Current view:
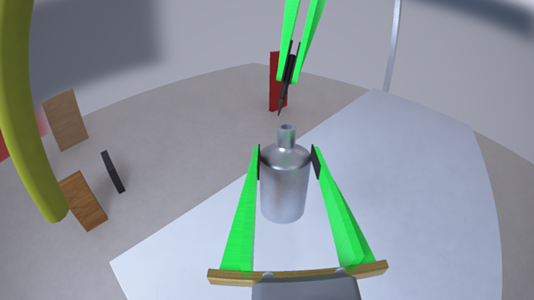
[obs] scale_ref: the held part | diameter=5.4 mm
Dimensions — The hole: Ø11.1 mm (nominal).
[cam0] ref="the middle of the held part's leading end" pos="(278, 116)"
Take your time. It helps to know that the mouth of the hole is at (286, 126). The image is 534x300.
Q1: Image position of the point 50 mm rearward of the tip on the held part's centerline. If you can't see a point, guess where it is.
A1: (291, 61)

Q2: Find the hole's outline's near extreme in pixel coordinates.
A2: (286, 129)

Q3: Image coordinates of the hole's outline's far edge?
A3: (286, 124)

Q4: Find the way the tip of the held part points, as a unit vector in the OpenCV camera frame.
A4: [-0.20, 0.84, 0.50]

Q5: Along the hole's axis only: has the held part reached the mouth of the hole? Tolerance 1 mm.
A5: no

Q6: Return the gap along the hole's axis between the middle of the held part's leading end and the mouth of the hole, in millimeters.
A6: 8.9 mm

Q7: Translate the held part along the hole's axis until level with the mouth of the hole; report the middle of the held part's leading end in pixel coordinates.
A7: (277, 125)

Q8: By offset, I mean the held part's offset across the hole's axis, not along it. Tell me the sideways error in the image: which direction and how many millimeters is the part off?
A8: Left, 7.8 mm

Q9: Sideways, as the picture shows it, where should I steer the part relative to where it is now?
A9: Further right

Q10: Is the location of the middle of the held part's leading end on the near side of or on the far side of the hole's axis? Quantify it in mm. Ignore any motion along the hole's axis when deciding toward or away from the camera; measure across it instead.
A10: Hard to tell from this view: probably between 0.0 mm and 10.0 mm to the far side. A closer look or another angle would help.

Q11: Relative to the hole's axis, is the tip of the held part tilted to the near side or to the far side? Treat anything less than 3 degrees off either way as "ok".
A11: ok

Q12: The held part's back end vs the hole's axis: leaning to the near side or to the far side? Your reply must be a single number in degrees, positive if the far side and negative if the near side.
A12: 0

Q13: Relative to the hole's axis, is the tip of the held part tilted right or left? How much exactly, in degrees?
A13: left, 12 degrees
